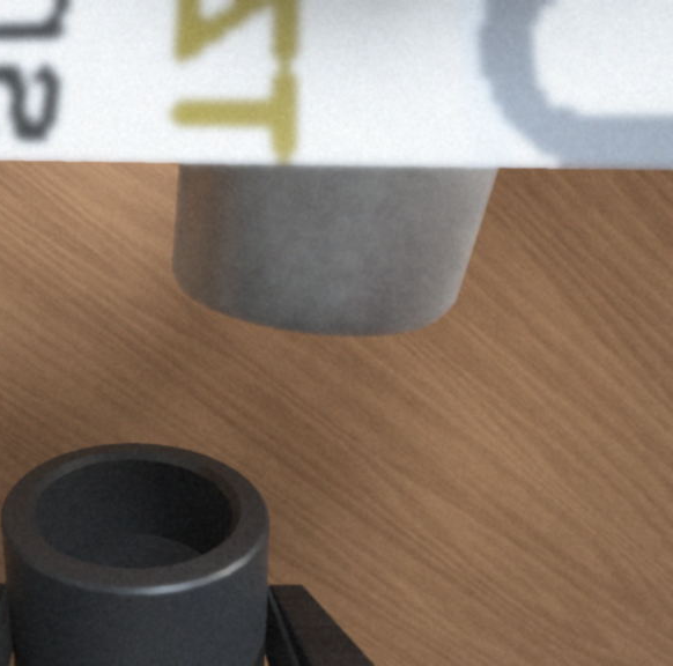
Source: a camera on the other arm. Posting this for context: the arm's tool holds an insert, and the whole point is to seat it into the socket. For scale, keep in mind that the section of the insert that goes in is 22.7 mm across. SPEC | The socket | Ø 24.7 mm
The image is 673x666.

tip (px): (299, 285)
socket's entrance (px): (131, 498)
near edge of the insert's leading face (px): (322, 335)
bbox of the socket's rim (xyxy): [34, 453, 232, 562]
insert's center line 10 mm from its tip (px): (321, 168)
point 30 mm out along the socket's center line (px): (123, 260)
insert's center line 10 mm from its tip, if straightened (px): (305, 167)
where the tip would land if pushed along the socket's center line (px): (287, 561)
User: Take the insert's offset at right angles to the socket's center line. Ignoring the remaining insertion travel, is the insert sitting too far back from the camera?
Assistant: No.
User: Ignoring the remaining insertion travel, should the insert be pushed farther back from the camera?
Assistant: Yes.
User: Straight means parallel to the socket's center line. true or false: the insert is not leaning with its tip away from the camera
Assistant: false
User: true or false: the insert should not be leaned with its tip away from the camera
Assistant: true
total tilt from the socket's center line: 12°
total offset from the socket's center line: 19.7 mm
